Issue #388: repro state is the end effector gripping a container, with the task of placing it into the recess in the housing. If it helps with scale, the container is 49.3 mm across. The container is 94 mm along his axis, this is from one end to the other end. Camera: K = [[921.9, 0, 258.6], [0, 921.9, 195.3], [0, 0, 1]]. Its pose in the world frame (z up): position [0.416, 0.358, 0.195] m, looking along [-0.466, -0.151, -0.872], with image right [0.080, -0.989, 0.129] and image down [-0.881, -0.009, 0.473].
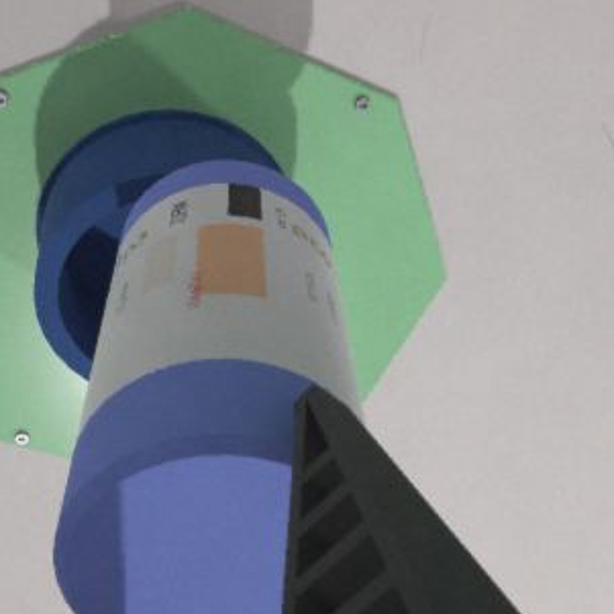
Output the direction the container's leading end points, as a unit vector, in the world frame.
[-0.02, -0.11, -0.99]
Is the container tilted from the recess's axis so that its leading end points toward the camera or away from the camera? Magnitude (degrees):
Away, 2°
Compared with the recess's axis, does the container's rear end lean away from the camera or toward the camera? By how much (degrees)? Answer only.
Toward, 2°
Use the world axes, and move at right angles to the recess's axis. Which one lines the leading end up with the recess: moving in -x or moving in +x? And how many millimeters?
-x, 18.5 mm
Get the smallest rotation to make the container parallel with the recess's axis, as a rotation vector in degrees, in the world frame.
[6, -1, 0]
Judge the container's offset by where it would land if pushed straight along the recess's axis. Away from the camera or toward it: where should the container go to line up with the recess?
Away from it
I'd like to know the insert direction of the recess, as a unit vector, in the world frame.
[0.00, 0.00, -1.00]
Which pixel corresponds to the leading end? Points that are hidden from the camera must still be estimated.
(226, 251)
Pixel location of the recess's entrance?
(173, 295)
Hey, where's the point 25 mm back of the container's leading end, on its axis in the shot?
(225, 310)
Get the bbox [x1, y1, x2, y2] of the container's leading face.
[130, 164, 321, 330]
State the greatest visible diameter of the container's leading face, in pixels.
191 px
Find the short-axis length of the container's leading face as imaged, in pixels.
165 px
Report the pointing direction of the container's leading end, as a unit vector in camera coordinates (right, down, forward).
[-0.03, -0.45, 0.89]
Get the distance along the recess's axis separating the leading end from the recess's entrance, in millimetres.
9.0 mm
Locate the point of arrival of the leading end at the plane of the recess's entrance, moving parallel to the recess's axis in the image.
(222, 232)
